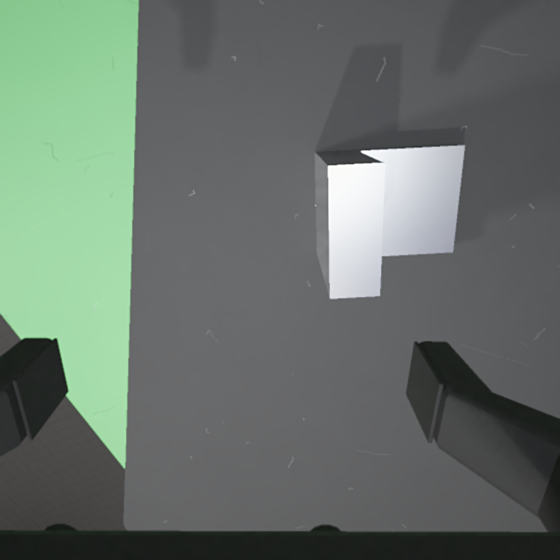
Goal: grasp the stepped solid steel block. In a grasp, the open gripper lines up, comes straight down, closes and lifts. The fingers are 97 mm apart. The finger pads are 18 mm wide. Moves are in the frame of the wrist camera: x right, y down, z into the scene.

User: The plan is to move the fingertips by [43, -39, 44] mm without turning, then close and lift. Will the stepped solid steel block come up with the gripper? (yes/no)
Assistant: no

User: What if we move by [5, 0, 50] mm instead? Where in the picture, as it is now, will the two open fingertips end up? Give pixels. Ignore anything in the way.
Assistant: [143, 339] and [383, 341]

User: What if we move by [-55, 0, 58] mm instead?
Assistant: [6, 336] and [236, 338]

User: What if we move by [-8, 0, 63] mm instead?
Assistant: [121, 334] and [344, 337]

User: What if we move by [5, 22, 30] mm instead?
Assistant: [121, 408] and [395, 410]
